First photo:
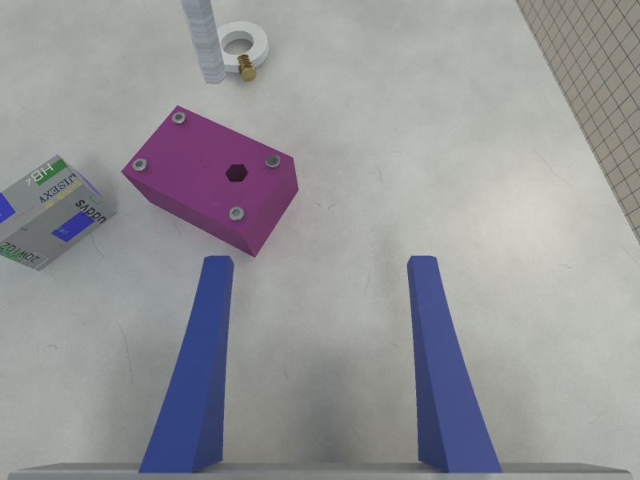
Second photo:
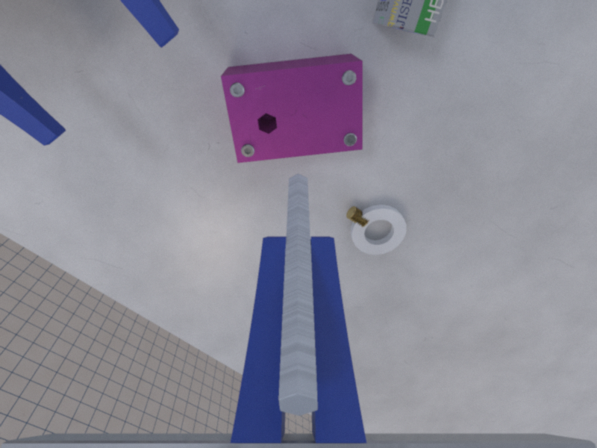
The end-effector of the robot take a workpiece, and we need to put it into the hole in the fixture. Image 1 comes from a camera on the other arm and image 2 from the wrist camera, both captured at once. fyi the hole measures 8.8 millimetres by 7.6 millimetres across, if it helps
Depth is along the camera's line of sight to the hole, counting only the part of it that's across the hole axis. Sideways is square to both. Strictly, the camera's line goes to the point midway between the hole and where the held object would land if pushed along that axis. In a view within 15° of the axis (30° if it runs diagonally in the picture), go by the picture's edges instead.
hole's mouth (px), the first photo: (236, 173)
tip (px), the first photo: (214, 76)
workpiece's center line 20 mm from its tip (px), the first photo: (199, 16)
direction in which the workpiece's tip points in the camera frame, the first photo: [-0.05, 0.40, 0.91]
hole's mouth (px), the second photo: (267, 123)
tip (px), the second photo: (298, 182)
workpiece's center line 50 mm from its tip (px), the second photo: (298, 279)
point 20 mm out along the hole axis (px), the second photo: (266, 139)
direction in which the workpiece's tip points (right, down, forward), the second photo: [0.00, -0.58, 0.81]
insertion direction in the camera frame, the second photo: [-0.05, -0.52, 0.85]
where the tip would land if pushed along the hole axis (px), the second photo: (294, 154)
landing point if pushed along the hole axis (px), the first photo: (236, 134)

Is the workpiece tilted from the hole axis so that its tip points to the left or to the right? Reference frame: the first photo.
left

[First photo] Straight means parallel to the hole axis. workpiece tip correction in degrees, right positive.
5.2

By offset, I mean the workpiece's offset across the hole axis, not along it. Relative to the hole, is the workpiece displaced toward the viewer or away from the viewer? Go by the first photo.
Away from the viewer

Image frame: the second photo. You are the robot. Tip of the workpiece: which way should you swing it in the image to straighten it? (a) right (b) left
b
